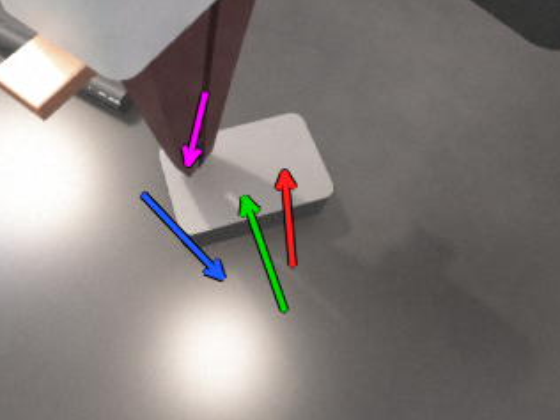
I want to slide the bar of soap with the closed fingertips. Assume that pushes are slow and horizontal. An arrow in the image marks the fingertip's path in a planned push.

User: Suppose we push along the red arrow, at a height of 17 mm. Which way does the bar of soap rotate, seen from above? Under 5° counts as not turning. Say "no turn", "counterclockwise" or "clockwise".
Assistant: counterclockwise
